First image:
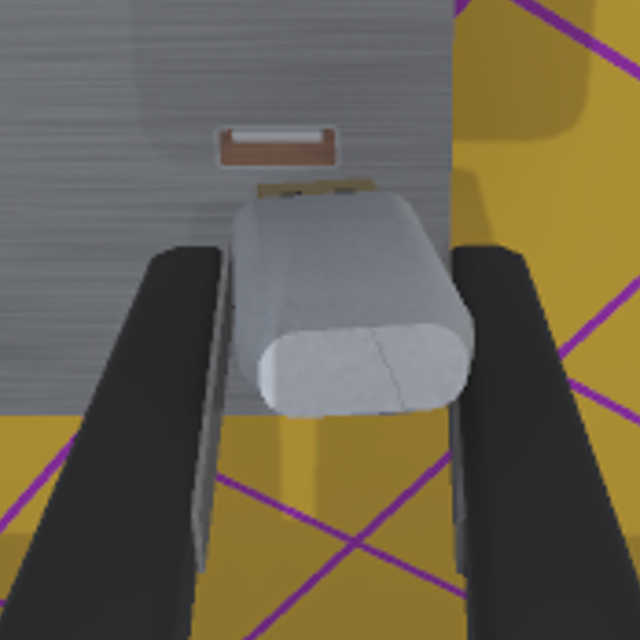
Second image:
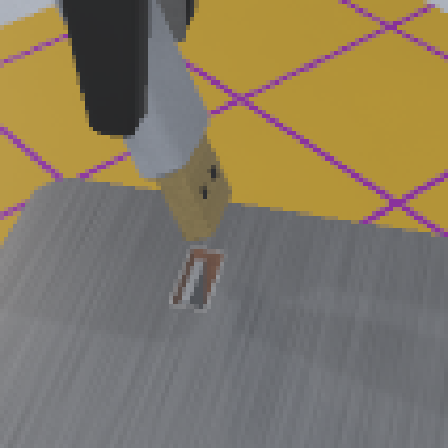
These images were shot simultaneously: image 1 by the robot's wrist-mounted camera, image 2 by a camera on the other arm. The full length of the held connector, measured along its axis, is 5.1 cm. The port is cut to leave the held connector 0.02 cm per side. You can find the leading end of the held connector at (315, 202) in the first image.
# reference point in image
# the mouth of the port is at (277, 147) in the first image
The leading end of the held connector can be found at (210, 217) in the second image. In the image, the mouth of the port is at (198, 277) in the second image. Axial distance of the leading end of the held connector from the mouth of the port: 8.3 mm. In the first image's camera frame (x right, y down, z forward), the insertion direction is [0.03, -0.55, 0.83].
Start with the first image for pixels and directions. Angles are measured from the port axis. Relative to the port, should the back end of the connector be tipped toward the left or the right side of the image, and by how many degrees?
Toward the left side, 4 degrees
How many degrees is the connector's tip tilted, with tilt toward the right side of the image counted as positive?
-4°
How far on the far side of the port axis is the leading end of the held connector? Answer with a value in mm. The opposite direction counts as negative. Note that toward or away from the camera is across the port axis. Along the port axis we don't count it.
0.3
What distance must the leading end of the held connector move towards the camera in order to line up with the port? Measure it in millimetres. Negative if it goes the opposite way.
0.3
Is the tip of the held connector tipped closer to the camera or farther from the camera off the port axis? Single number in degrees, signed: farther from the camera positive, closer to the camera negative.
27
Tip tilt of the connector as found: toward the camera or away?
As found, the tip is tilted 27° away from the camera.
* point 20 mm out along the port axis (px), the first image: (266, 274)
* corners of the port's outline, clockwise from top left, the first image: (217, 129), (334, 128), (336, 165), (220, 166)
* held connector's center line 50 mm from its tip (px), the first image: (362, 365)
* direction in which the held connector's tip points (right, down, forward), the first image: [-0.07, -0.12, 0.99]
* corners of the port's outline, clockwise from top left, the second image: (192, 248), (224, 253), (204, 309), (171, 303)
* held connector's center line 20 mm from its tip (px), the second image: (154, 99)
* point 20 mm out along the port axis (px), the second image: (198, 171)
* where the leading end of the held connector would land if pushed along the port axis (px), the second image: (209, 259)
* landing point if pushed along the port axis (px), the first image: (318, 152)
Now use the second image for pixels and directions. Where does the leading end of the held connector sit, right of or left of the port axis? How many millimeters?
right, 1.7 mm
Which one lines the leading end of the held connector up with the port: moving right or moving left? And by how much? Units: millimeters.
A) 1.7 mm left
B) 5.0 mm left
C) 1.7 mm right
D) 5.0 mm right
A
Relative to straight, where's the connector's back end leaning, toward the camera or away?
It's leaning away from the camera.
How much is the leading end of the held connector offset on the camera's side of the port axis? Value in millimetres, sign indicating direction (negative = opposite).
-4.0
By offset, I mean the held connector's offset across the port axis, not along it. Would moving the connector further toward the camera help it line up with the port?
Yes
